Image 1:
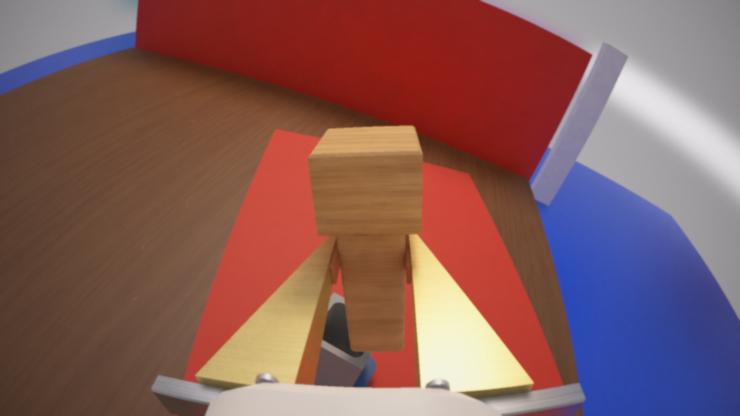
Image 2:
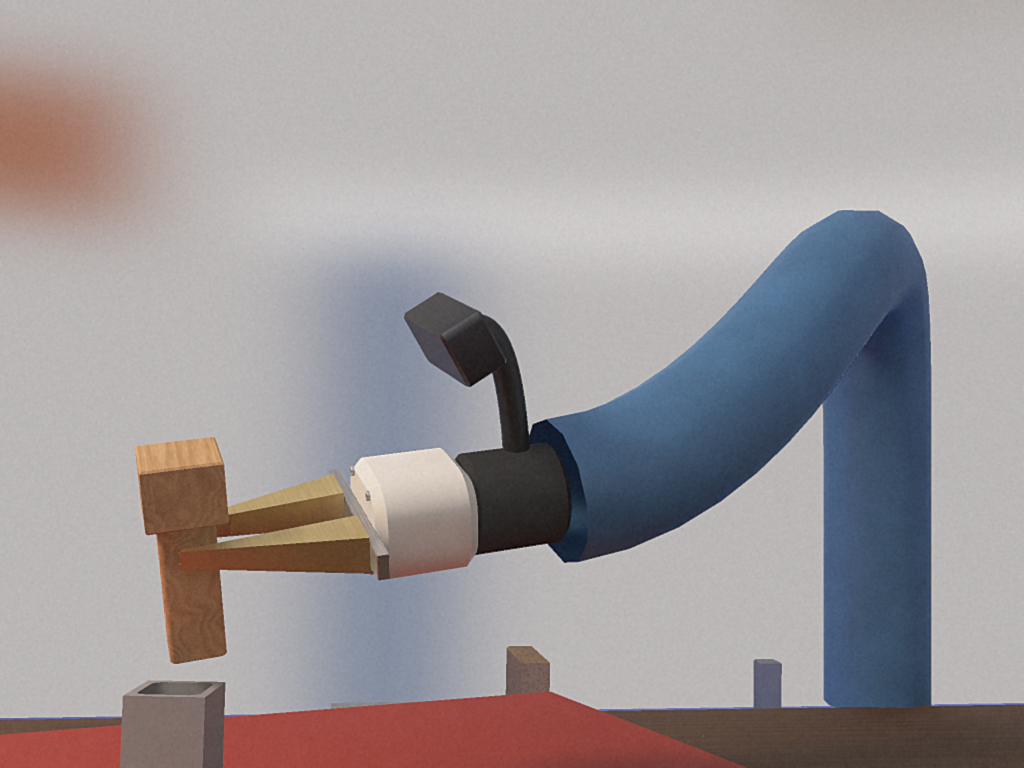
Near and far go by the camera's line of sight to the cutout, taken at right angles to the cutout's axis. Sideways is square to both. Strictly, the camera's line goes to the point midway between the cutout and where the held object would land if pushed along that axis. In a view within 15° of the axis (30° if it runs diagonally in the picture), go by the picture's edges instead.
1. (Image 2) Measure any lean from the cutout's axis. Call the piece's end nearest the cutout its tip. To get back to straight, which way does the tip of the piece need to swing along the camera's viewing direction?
Toward the camera
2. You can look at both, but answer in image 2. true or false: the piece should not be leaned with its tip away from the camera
true
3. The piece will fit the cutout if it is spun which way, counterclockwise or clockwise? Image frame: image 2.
clockwise
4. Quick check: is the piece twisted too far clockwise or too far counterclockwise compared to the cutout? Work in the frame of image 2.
counterclockwise
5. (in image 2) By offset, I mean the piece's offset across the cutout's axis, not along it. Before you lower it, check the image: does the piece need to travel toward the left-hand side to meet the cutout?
Yes
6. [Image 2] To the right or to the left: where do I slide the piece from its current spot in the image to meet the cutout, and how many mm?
To the left, 8.9 mm
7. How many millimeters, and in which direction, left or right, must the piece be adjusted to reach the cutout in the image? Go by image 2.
8.9 mm, left
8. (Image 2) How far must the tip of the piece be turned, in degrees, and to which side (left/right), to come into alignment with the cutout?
7 degrees, left
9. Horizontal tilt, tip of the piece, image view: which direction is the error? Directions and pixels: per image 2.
Right
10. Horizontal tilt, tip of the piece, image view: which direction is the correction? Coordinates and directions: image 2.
Left
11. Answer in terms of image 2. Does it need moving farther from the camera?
No.
